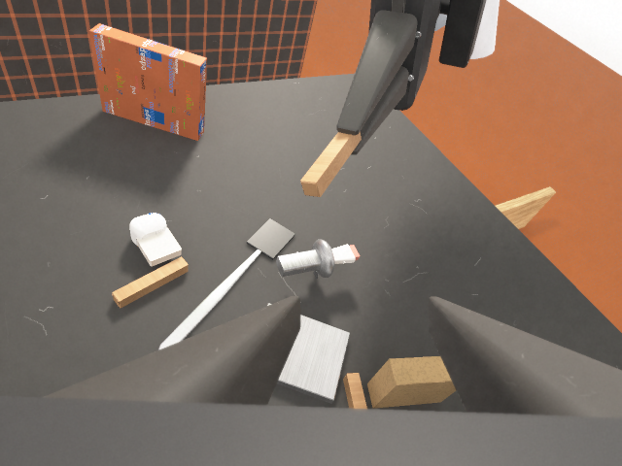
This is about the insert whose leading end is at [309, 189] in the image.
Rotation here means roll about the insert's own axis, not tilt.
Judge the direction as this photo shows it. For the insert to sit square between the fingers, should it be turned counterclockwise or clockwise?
clockwise
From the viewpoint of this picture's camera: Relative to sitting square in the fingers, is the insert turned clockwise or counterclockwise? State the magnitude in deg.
15° counterclockwise
